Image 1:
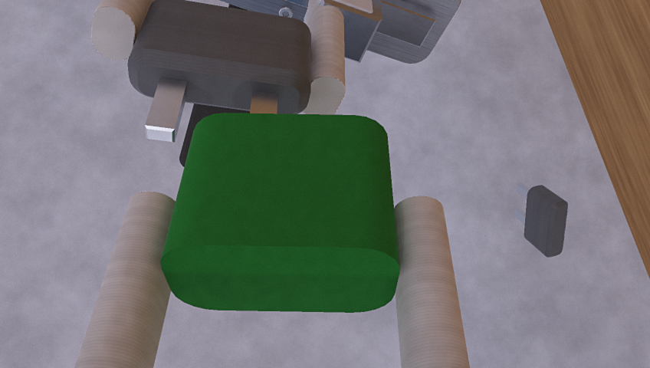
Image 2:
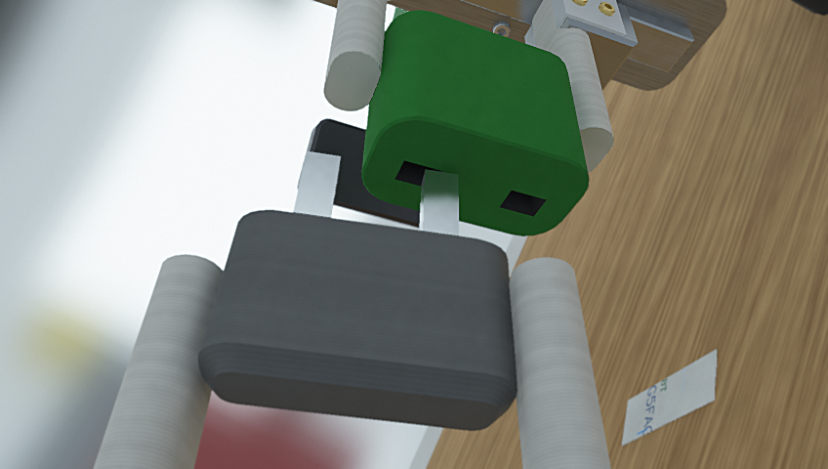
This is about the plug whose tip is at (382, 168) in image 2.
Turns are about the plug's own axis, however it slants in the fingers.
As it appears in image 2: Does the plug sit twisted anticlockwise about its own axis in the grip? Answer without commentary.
No
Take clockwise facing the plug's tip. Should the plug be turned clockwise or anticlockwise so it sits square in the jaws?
Clockwise
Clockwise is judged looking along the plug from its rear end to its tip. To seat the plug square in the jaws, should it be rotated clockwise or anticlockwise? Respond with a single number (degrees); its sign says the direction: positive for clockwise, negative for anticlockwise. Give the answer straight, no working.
-10
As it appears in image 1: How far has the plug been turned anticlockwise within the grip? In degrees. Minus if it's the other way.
10
